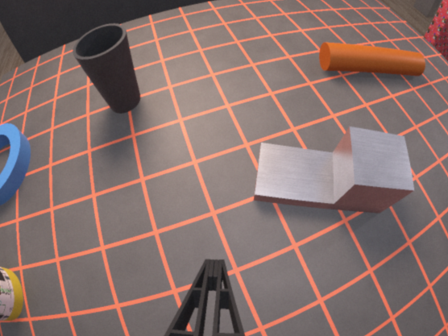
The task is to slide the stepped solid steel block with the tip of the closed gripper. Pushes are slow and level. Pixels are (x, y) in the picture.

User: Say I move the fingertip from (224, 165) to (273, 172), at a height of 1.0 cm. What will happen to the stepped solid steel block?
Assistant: It slides along with almost no turn.
